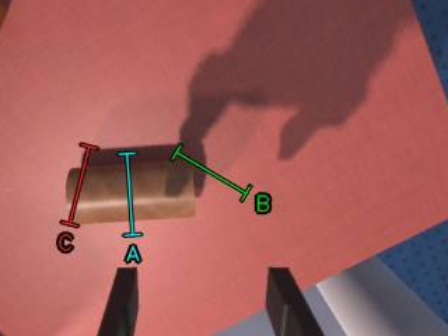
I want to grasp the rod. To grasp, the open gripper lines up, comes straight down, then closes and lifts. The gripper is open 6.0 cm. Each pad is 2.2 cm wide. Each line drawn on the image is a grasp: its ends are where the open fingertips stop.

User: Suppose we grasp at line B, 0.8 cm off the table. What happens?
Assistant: A finger hits the rod on the way in.
